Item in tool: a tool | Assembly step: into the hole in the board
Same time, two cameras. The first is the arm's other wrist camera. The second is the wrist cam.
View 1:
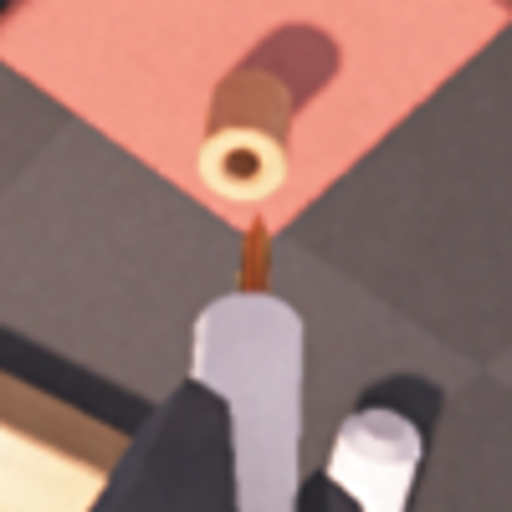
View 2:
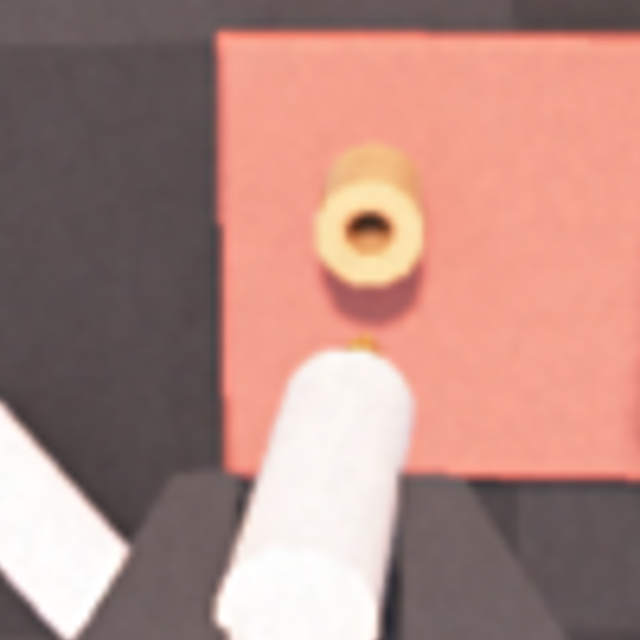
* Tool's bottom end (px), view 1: (258, 214)
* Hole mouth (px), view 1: (242, 166)
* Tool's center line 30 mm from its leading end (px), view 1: (242, 436)
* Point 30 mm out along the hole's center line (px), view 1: (218, 354)
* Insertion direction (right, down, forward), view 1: [0.05, -0.61, 0.79]
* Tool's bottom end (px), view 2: (367, 336)
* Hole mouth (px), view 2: (369, 236)
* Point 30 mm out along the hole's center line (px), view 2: (357, 369)
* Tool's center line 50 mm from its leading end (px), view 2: (301, 603)
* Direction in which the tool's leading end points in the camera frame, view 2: [0.08, -0.31, 0.95]
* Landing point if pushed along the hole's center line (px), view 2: (371, 282)
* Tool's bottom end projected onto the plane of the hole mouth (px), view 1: (267, 140)
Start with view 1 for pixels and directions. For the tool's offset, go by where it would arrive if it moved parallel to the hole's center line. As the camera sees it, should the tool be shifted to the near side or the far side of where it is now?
the far side
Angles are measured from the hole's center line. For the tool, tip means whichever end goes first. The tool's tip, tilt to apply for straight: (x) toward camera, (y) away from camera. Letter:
y
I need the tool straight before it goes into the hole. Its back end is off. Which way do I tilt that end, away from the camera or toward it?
Toward the camera.
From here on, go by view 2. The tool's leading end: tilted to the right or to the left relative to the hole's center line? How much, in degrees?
Right, 3°
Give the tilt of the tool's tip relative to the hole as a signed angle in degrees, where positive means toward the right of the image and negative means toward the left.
+3°
